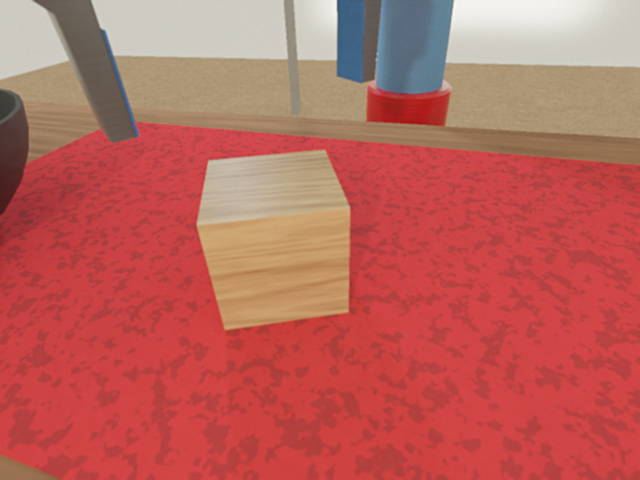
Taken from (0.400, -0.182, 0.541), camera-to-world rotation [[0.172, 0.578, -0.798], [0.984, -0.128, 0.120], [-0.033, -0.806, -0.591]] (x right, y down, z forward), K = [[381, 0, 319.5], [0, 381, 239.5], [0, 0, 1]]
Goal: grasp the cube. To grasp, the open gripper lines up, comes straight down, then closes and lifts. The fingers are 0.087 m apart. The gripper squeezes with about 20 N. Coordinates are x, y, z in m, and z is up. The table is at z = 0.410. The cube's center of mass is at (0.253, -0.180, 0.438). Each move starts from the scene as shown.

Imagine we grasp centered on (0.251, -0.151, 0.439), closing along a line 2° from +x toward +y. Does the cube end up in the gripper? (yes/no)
yes

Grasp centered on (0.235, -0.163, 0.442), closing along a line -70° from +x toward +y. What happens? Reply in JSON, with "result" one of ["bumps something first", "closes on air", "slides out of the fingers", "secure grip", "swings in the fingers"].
{"result": "bumps something first"}

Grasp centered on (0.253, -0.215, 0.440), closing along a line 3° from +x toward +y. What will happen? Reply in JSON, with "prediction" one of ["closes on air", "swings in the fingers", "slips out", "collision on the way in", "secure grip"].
{"prediction": "slips out"}

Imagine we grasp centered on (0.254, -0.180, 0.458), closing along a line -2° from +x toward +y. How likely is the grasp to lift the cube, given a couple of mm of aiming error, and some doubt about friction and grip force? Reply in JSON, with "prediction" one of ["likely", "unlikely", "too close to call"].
{"prediction": "likely"}

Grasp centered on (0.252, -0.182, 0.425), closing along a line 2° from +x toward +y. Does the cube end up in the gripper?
Yes

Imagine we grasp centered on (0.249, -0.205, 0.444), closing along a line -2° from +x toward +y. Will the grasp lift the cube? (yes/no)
yes

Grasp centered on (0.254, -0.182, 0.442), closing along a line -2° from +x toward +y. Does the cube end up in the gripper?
Yes

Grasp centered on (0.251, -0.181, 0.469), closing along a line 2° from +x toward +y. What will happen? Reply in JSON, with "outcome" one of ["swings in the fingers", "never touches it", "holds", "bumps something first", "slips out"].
{"outcome": "never touches it"}

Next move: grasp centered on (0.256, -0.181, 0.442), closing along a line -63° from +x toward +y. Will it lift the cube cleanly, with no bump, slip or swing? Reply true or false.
true
